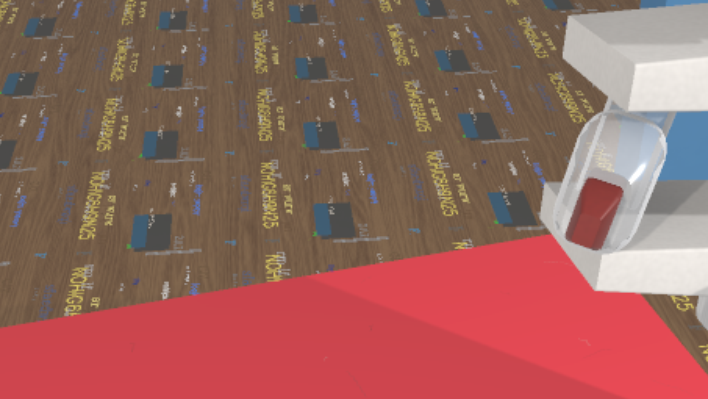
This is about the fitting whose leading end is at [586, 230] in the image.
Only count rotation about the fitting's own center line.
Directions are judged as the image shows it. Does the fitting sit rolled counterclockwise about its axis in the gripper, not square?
No

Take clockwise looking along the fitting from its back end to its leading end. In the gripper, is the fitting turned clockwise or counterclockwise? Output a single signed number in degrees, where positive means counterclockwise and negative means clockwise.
10

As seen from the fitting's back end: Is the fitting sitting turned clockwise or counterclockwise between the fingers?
Counterclockwise

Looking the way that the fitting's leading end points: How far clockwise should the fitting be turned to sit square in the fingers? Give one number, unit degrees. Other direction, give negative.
10
